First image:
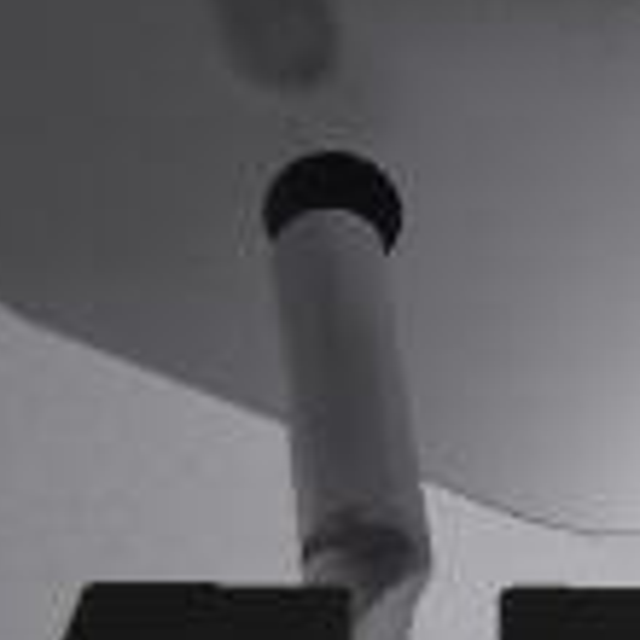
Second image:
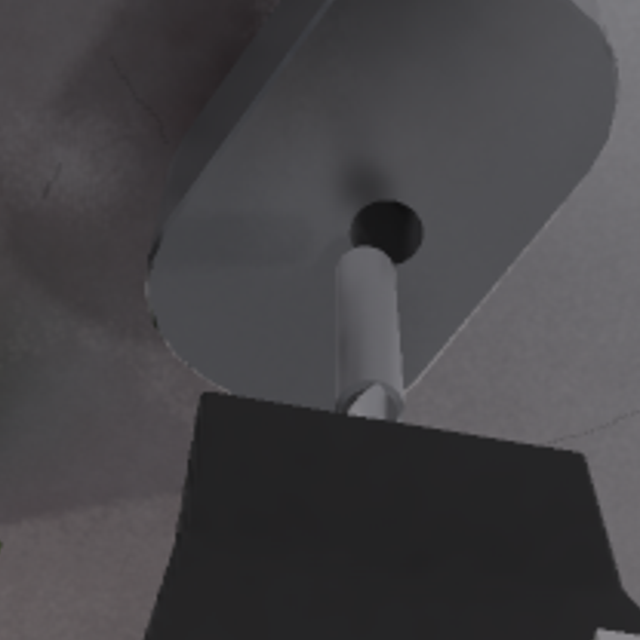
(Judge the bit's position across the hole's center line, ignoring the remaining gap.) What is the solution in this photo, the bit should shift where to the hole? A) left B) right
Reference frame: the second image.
B
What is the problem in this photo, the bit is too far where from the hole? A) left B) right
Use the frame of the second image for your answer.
A
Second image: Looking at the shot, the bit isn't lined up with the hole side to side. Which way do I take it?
Right
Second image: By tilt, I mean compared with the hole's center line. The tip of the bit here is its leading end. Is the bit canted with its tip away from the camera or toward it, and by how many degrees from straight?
Tip away from the camera, 5°
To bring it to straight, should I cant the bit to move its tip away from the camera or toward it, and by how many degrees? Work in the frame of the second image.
Tip toward the camera, 5°
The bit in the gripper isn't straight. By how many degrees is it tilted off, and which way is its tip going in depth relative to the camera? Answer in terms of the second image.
5°, tip away from the camera
